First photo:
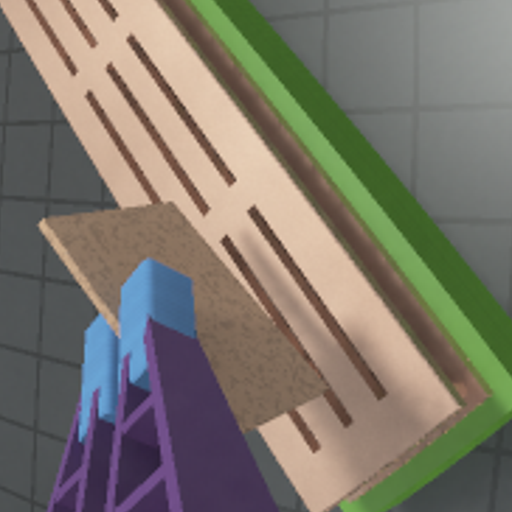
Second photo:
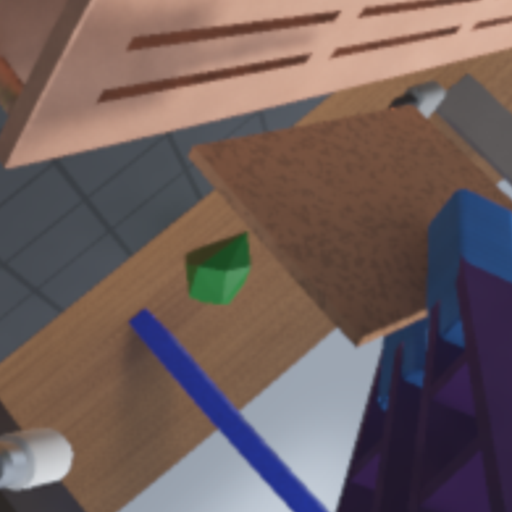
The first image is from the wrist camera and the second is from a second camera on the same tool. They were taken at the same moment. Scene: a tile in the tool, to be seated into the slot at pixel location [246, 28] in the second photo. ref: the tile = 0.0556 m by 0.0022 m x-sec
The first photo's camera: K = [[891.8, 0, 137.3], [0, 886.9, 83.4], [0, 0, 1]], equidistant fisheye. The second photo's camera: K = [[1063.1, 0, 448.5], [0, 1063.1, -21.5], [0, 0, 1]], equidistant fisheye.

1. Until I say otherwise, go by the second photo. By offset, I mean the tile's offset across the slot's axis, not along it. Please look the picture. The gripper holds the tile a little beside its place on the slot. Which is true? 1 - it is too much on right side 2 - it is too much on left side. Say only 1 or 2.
2
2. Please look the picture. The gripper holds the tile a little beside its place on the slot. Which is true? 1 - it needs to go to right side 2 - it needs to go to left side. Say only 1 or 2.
1
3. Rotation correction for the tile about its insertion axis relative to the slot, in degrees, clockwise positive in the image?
+3
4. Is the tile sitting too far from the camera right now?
Yes
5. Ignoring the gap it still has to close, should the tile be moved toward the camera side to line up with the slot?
Yes
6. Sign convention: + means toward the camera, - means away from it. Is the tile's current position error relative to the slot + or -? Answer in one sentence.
The error is -.
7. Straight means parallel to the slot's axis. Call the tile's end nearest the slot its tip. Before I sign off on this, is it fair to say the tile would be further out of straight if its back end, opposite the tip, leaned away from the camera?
No
